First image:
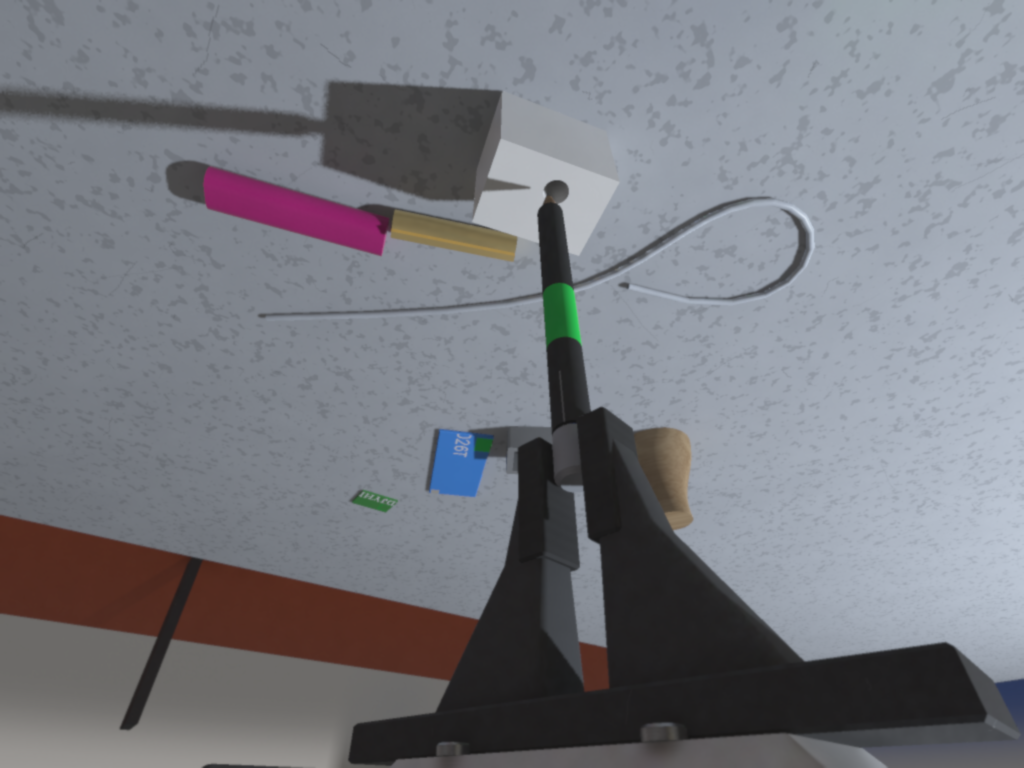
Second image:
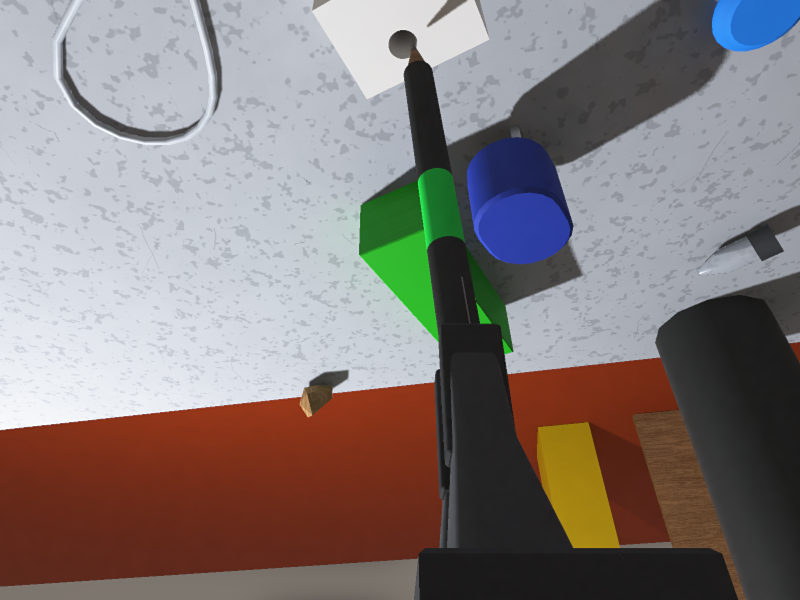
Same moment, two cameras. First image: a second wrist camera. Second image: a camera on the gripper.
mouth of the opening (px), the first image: (556, 192)
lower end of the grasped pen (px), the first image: (548, 194)
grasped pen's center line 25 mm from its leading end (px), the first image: (551, 230)
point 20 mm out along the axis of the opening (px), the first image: (559, 223)
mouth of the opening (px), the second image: (403, 44)
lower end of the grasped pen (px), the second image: (413, 46)
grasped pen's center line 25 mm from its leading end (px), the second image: (421, 95)
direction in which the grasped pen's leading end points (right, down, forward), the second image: [-0.07, -0.82, 0.57]
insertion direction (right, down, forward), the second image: [-0.02, -0.79, 0.61]
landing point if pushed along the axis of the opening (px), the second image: (413, 40)
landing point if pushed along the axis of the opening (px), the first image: (547, 188)
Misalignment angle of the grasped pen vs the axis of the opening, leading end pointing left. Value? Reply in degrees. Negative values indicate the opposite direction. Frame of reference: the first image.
0
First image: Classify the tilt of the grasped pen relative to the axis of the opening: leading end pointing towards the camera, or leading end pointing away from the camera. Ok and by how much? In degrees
4° away
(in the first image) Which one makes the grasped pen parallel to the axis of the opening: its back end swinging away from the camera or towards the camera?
away
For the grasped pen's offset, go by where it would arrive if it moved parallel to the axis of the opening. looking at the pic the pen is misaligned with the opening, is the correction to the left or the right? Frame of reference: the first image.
to the right
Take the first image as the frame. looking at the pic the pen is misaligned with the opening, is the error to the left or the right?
to the left
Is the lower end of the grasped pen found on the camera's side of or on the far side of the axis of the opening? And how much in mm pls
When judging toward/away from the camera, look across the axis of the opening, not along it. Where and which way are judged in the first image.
1.9 mm to the camera's side
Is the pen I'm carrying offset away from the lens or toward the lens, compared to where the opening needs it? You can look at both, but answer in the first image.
It's offset toward the lens.
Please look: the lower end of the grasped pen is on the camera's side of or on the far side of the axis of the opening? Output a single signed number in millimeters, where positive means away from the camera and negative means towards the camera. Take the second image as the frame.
-1.1
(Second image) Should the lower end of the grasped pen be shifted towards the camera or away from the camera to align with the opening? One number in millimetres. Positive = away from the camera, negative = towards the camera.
1.1
